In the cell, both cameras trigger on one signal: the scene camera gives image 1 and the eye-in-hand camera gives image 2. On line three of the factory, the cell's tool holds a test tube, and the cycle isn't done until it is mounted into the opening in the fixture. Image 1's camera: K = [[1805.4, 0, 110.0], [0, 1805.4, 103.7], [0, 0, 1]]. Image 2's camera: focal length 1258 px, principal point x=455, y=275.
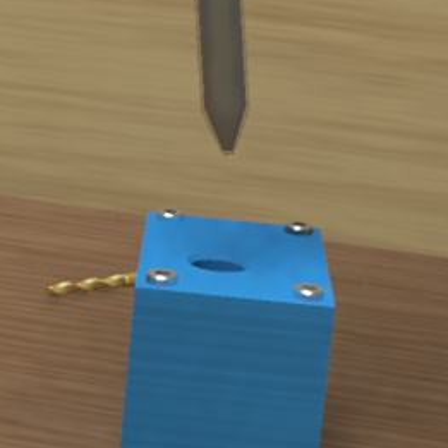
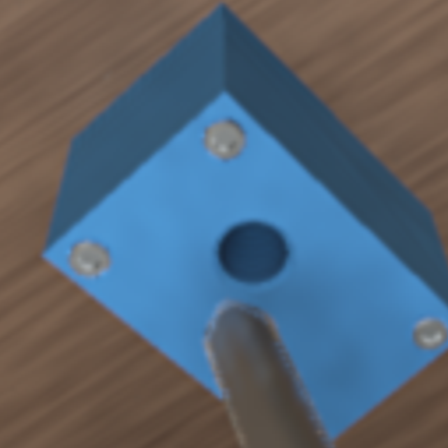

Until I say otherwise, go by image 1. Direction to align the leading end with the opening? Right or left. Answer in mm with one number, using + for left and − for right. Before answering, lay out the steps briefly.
Leading end at x=227, y=154, opening at x=218, y=262
Gap along the axis ≈ 26.7 mm
Pushed straight in, it lands at x=216, y=271
Its miss has a component of 1.5 px left
Scale that way ≈ 4.5 px/mm
Offset = 1.5 / 4.5 = 0.3 mm
Final answer: -0.3

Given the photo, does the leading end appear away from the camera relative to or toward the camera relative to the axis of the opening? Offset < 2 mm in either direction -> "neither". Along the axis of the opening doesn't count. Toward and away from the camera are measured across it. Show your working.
Image 1: leading end at x=227, y=154, opening at x=218, y=262
Image 2: leading end at x=226, y=306, opening at x=253, y=256
Let g be the gap along the axis, d the offset away from image 1's camera, and s the offset to the right in image 1
s ≈ -0.3 mm
In image 1 it looks 23.6 mm out along the axis: 0.96 g + 0.28 d = 23.6
In image 2 it looks -4.5 mm across the axis (right is positive): 0.64 d - 0.77 s = -4.5
Solving: g = 26.7 mm, d = -7.4 mm
Final answer: Toward

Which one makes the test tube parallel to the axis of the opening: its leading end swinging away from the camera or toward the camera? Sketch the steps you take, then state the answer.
If it were straight, the test tube would be seen about 77° from end-on
It's seen about 84° from end-on
Its rear end leans 84 - 77 = 7° away from the camera, so its leading end points toward the camera
Final answer: Away
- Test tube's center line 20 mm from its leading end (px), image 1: x=222, y=62
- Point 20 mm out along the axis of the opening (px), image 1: x=227, y=176
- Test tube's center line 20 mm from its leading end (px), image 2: x=256, y=374
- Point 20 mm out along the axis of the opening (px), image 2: x=256, y=315
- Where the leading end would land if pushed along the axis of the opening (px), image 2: x=225, y=227

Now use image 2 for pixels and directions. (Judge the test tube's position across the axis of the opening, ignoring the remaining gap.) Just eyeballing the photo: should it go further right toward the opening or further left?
It should go further right.

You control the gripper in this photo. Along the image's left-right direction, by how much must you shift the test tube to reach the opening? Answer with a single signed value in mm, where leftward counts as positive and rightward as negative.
-4.6 mm

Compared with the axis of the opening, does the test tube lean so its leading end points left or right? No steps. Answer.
Left

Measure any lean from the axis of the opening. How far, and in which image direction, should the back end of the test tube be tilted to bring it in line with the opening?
11° to the left
